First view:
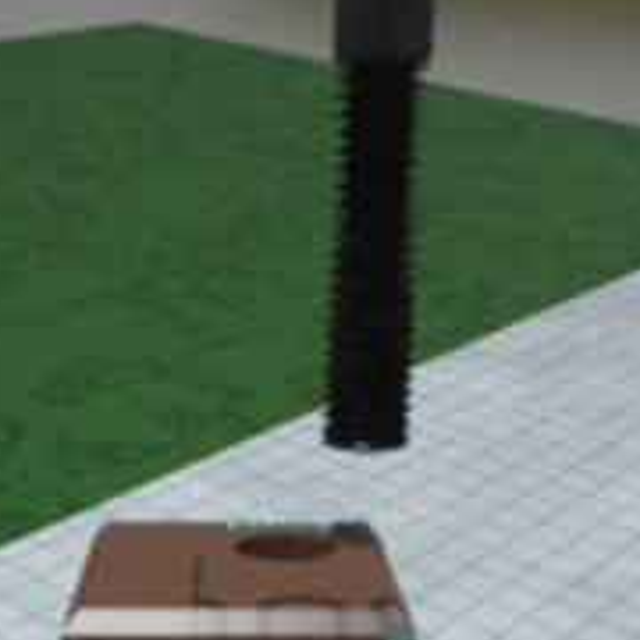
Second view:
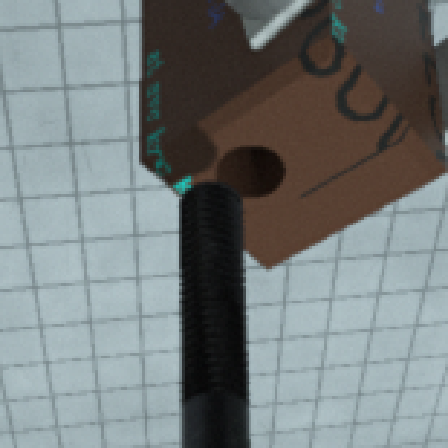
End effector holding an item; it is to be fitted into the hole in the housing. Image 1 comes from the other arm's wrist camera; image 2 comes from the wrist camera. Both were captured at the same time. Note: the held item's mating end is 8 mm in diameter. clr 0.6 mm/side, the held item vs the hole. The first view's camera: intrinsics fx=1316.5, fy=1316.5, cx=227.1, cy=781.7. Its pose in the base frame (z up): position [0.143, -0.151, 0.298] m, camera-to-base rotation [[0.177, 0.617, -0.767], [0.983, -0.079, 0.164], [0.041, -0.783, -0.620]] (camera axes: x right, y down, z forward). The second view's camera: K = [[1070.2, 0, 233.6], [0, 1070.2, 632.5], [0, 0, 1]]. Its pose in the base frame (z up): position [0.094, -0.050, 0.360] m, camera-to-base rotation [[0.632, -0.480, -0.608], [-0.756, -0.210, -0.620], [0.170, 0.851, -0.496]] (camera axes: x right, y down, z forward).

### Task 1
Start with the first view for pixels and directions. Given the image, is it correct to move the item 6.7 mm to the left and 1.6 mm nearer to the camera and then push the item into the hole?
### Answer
Yes. It's already straight, so go ahead.
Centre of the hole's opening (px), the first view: (285, 547)
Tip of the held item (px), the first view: (365, 444)
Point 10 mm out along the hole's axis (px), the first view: (288, 433)
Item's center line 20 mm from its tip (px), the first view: (376, 192)
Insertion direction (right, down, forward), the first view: [0.00, 0.90, 0.43]
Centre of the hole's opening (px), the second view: (250, 172)
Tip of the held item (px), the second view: (211, 202)
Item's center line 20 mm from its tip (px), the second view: (213, 341)
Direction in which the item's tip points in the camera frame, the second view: [-0.02, -0.94, 0.35]
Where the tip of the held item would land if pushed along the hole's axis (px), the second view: (209, 145)
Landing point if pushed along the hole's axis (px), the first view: (360, 544)
